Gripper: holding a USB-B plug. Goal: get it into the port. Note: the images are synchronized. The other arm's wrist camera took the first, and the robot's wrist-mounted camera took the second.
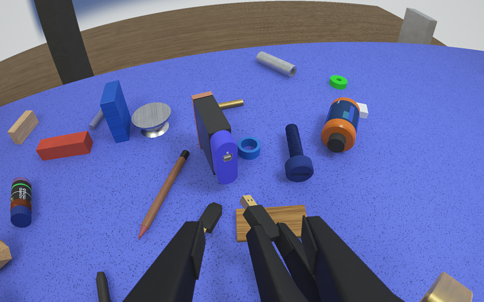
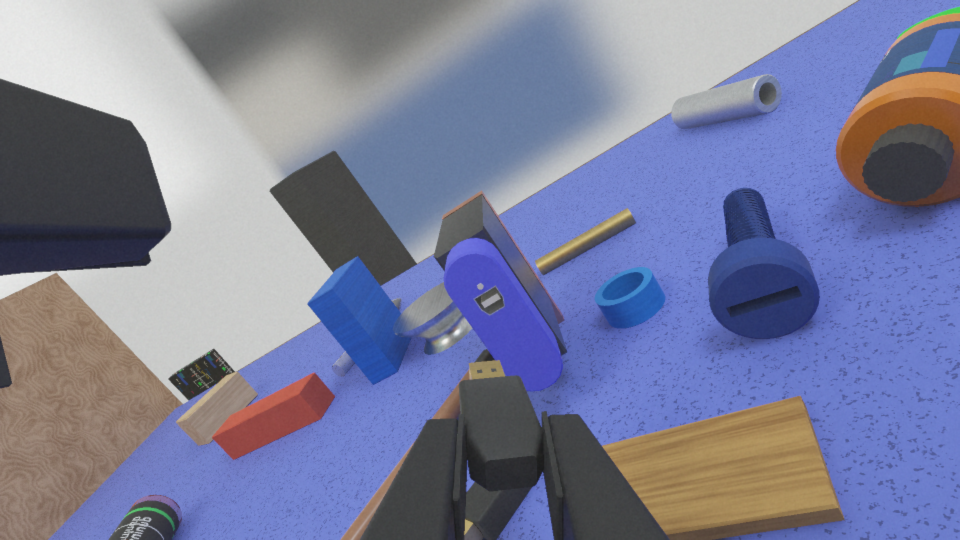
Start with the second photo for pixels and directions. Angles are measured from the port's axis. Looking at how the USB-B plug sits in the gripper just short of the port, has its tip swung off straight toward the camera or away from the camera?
Its tip has swung 4° away from the camera.
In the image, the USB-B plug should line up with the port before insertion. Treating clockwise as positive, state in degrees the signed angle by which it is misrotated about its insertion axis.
+30°
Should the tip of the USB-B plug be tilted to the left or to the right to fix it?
The tip should be tilted to the right.
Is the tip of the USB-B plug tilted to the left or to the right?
The tip is tilted to the left.
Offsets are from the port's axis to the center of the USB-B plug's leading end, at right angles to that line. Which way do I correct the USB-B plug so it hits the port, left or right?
right
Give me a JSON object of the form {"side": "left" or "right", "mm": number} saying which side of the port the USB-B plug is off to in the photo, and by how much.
{"side": "left", "mm": 2.8}
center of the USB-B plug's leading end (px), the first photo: (244, 198)
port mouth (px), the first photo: (227, 157)
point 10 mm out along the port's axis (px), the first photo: (231, 165)
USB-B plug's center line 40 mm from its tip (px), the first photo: (271, 237)
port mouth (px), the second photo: (490, 301)
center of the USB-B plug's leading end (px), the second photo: (484, 374)
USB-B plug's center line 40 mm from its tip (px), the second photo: (510, 468)
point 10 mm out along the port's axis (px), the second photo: (491, 313)
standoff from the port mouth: 46.3 mm
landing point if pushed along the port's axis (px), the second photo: (482, 304)
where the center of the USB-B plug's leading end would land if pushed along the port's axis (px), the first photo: (224, 158)
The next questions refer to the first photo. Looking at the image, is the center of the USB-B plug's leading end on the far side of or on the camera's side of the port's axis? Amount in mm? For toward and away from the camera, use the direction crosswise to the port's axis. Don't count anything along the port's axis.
camera's side, 1.4 mm
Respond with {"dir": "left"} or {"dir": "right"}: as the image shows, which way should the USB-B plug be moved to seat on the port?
{"dir": "right"}
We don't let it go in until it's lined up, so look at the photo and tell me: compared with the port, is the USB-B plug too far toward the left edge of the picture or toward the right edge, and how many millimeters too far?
Toward the left edge, 2.6 mm
